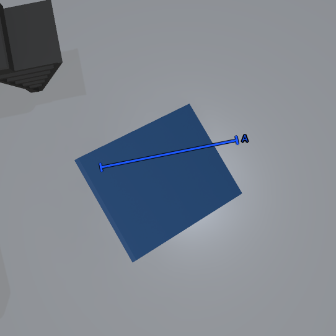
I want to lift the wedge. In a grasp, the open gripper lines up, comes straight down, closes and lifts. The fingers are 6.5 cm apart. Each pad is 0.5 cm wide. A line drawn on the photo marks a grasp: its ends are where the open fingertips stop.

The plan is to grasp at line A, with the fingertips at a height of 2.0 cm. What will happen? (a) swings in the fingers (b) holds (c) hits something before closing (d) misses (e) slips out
c
